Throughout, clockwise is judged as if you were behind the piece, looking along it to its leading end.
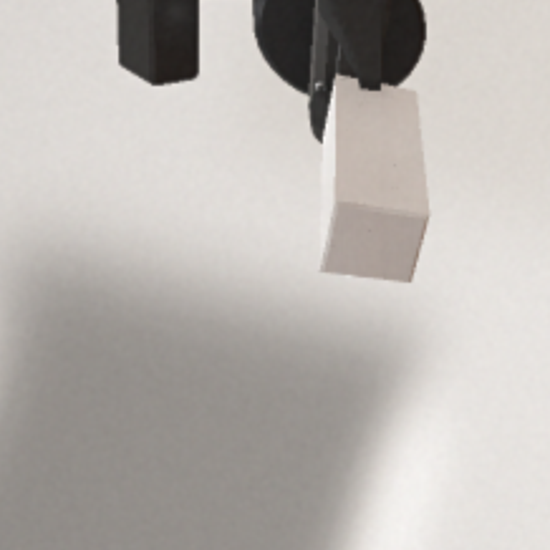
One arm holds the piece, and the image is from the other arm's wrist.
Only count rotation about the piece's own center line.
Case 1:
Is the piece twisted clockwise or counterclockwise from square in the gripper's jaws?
Counterclockwise
